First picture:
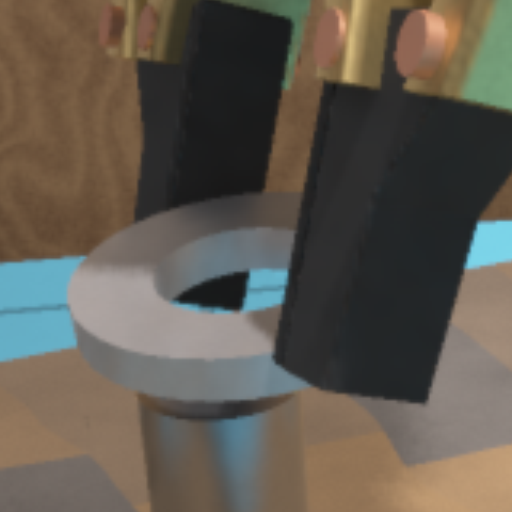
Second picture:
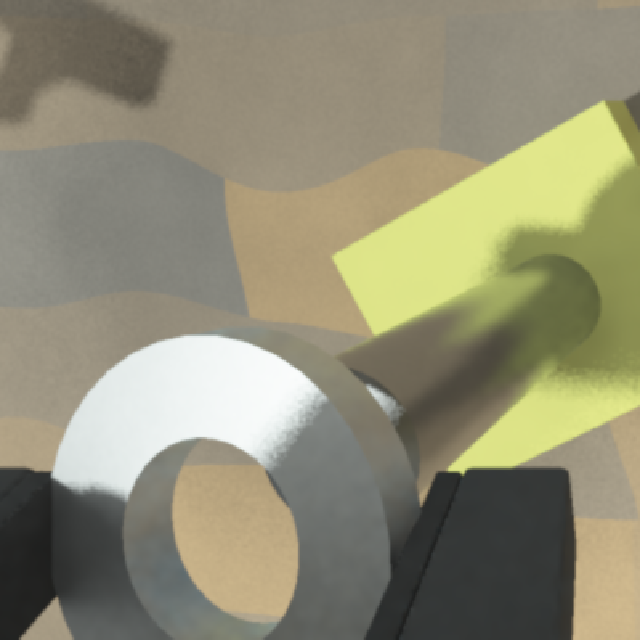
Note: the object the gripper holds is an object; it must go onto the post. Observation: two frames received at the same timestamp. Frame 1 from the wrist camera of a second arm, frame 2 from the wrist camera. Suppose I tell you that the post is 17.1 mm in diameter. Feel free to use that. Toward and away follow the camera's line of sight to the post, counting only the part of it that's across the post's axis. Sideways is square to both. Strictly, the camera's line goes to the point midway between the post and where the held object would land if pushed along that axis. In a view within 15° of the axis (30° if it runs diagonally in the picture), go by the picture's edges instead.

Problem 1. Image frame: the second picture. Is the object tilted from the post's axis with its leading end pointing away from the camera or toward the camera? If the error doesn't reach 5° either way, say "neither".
neither
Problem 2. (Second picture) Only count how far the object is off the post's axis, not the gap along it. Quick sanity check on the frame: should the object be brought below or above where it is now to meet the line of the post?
Above
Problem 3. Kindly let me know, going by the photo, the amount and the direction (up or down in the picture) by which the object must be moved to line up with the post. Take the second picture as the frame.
Up, 0.8 mm
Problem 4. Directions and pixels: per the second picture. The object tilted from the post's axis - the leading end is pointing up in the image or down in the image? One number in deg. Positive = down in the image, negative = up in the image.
7
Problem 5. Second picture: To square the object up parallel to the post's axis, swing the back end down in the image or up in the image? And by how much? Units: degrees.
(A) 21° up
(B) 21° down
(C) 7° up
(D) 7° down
D
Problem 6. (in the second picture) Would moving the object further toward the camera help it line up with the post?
Yes
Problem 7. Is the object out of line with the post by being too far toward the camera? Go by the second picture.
No
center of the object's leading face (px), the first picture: (248, 311)
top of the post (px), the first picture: (218, 384)
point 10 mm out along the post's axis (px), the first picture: (210, 291)
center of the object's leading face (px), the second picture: (253, 521)
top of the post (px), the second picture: (338, 451)
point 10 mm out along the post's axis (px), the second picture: (265, 502)
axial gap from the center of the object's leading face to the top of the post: 8.3 mm
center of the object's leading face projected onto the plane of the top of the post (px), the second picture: (315, 477)
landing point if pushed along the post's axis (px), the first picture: (254, 388)
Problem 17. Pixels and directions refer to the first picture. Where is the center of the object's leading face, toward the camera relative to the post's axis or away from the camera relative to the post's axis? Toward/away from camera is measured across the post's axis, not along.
toward
